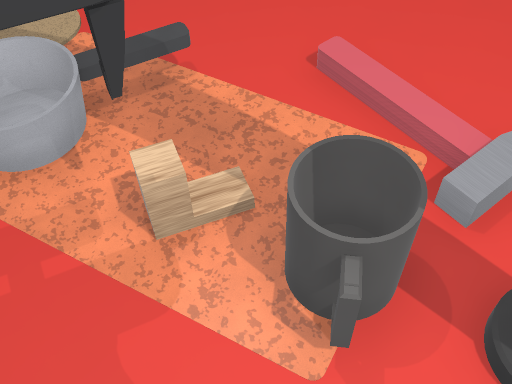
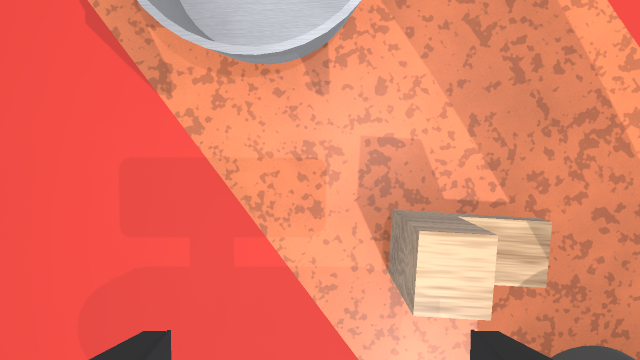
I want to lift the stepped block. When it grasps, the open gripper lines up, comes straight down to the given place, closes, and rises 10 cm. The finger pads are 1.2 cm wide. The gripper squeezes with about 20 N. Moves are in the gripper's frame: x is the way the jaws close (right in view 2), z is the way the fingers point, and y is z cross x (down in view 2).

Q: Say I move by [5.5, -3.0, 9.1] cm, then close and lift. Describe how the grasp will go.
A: The fingers miss it, and close on air.
